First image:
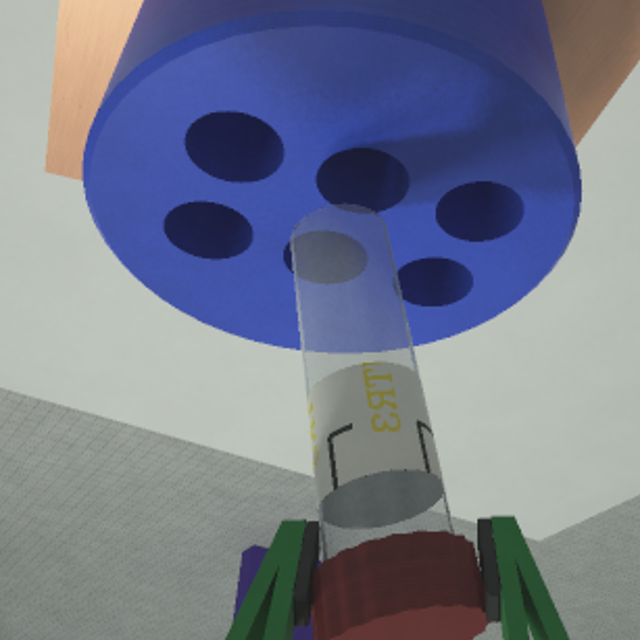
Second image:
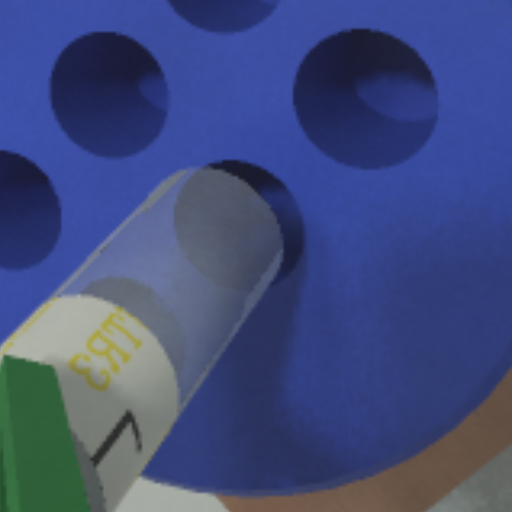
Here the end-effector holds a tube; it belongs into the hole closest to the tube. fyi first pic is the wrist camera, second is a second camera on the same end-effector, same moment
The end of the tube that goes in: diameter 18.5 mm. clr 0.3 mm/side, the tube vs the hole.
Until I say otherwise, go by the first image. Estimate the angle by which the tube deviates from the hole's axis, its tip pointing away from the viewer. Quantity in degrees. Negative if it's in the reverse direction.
2
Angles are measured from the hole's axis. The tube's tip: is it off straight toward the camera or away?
Away, by 2°.
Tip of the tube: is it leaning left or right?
Left.
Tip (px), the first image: [338, 234]
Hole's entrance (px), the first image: [363, 182]
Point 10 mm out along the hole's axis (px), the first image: [361, 218]
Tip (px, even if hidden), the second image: [216, 230]
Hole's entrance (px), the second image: [237, 226]
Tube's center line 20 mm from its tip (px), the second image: [154, 305]
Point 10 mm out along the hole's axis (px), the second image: [214, 247]
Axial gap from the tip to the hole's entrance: 14.2 mm
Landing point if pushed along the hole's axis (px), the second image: [248, 201]
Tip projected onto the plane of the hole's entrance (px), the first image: [342, 181]
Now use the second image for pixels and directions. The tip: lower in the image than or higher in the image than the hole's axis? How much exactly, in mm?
Higher, 3.8 mm
